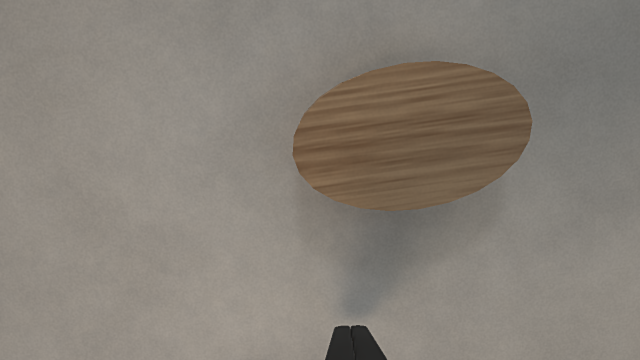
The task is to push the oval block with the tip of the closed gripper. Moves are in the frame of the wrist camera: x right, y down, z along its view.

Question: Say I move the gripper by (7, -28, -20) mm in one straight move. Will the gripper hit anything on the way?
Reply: No.

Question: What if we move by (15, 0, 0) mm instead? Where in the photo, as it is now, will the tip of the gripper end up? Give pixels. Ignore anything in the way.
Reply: (403, 332)
